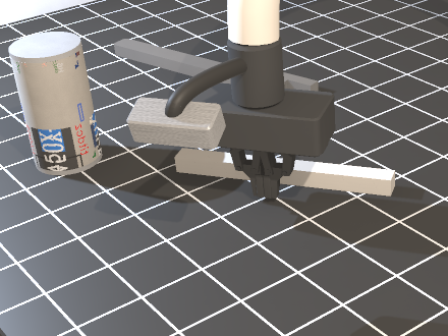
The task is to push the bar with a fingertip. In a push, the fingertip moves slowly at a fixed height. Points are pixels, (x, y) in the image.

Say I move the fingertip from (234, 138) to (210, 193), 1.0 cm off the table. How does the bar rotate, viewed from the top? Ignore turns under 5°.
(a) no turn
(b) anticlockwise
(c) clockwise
b

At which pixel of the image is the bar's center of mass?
(282, 171)

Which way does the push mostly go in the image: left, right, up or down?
down
